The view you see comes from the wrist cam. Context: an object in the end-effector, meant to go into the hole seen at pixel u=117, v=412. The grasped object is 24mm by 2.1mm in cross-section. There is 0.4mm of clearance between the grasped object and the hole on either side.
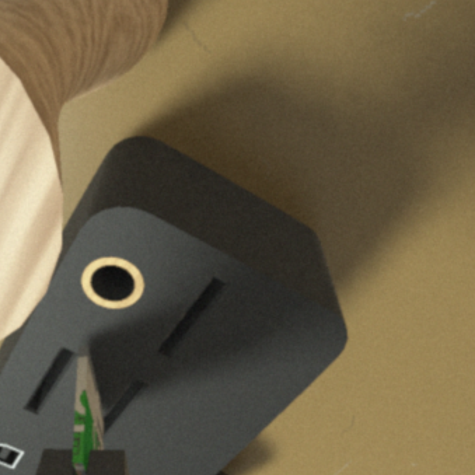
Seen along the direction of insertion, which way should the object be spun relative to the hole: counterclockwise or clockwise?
It should be spun clockwise.

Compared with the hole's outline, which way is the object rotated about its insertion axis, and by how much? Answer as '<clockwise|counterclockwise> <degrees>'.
counterclockwise 34

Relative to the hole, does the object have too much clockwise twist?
No.

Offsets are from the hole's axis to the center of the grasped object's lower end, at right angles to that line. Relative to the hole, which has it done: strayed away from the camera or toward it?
toward

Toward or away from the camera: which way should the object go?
Away from the camera

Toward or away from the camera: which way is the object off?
Toward the camera

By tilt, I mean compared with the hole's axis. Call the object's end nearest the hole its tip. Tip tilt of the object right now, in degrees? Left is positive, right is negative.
+6°

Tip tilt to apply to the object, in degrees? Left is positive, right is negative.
-6°

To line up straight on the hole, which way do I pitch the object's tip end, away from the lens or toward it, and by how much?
Away from the lens, 2°

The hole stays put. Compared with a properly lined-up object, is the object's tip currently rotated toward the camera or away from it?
The tip is rotated 2° toward the camera.

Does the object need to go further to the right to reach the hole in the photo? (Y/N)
Y

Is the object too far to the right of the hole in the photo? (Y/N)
N
